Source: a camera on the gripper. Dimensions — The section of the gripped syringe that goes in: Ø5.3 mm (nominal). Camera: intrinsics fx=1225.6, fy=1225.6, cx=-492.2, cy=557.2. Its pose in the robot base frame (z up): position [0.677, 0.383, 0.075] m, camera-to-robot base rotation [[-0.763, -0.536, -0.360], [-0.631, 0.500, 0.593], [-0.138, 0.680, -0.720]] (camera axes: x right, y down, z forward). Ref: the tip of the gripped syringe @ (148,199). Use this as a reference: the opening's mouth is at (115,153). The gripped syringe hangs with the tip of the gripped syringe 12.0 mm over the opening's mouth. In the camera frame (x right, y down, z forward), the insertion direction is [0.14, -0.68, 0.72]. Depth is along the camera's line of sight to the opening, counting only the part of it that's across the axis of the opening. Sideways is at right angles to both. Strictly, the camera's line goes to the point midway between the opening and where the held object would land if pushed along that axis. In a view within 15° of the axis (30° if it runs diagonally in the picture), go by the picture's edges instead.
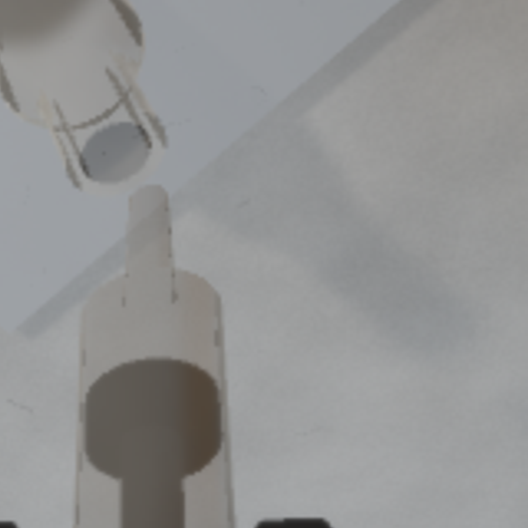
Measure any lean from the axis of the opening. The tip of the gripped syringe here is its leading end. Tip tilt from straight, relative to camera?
3° toward the camera.
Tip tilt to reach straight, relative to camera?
3° away from the camera.
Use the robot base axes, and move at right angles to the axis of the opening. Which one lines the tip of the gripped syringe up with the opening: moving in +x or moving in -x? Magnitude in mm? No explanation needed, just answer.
+x, 1.2 mm
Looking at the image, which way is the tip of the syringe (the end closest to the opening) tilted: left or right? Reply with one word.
right
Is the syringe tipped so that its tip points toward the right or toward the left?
Its tip points toward the right.
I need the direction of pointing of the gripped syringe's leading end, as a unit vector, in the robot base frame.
[0.01, -0.24, -0.97]
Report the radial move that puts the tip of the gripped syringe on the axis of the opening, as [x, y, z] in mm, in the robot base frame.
[1.2, 0.8, 0.0]
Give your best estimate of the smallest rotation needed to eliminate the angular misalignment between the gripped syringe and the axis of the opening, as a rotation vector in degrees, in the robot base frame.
[14, 0, 0]
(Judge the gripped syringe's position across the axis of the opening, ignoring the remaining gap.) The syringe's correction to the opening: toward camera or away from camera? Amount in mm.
Toward camera, 1.0 mm.
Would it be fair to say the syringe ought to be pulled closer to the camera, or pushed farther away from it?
pulled
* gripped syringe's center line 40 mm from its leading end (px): (151,439)
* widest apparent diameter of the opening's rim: 75 px
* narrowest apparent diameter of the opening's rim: 56 px
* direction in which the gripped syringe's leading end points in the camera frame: [0.28, -0.79, 0.55]
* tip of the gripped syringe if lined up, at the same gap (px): (137,197)
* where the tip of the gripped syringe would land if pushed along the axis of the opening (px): (126,155)
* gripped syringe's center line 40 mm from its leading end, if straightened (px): (245,389)
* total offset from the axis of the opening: 1.4 mm
